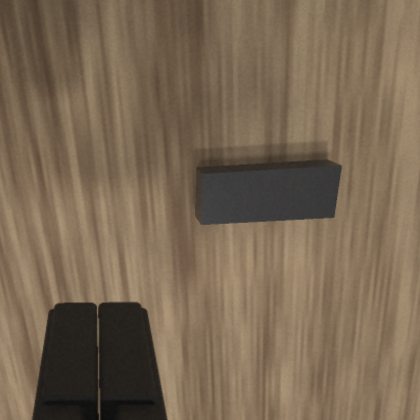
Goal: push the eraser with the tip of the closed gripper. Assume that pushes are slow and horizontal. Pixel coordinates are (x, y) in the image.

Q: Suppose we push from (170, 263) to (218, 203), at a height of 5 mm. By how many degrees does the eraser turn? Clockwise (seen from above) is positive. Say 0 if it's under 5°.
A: 36
